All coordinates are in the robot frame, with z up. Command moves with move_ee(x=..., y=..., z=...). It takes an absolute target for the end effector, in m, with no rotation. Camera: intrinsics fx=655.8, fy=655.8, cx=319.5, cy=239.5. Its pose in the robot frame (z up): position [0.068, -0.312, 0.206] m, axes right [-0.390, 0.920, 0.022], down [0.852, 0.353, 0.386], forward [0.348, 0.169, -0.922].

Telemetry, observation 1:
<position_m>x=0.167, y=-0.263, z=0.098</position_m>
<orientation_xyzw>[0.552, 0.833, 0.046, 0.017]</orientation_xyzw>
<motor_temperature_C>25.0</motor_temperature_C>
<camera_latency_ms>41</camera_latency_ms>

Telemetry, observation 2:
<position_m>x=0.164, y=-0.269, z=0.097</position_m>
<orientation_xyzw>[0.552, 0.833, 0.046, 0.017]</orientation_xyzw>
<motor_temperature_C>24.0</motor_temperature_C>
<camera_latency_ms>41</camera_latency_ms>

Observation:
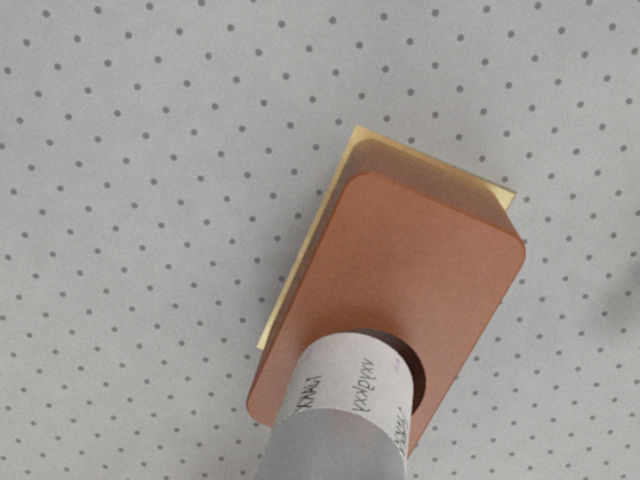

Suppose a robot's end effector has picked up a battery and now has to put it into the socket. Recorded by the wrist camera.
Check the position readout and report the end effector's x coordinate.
0.164 m
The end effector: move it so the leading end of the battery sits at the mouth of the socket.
move_ee(x=0.167, y=-0.263, z=0.089)
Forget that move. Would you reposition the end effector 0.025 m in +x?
move_ee(x=0.189, y=-0.269, z=0.097)
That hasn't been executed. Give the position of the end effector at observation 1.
x=0.167, y=-0.263, z=0.098
